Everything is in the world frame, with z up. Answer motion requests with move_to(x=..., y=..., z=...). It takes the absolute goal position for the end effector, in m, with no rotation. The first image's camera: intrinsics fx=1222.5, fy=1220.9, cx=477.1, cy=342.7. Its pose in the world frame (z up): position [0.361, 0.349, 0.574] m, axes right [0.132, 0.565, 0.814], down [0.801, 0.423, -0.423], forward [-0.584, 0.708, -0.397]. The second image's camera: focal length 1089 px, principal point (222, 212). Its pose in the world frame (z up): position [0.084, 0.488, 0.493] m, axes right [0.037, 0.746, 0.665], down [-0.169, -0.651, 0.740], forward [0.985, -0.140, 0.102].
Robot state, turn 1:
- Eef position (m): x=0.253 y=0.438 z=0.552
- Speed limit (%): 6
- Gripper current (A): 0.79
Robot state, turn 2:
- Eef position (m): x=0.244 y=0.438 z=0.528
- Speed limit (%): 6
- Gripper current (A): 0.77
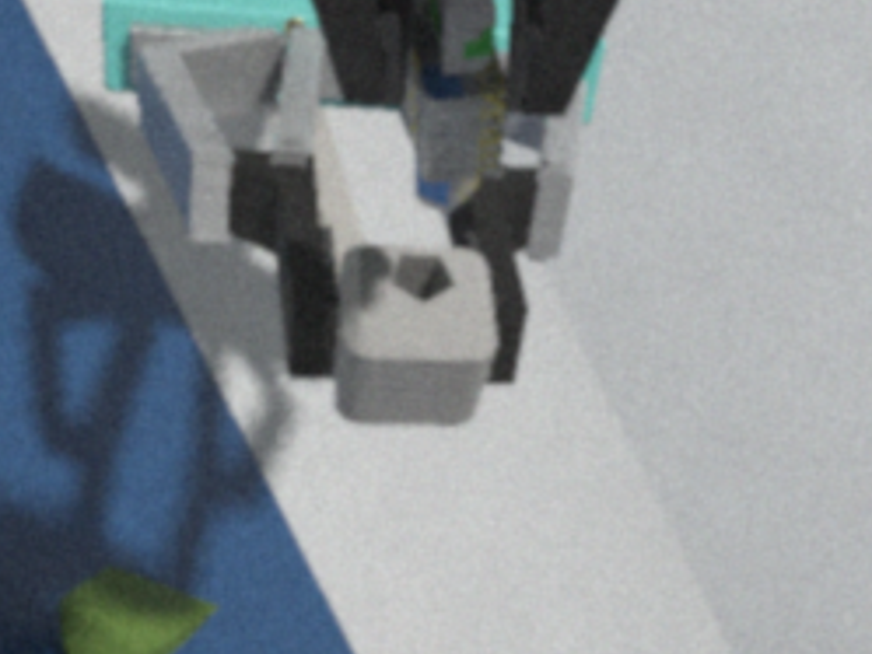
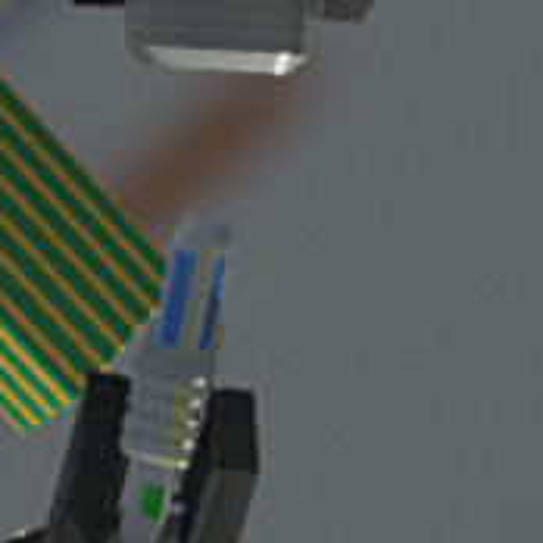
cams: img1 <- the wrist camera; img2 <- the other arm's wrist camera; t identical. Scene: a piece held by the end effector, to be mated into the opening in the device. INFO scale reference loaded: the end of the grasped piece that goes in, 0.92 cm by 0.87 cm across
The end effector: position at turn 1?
x=0.253 y=0.438 z=0.552
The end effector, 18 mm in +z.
move_to(x=0.244, y=0.438, z=0.546)
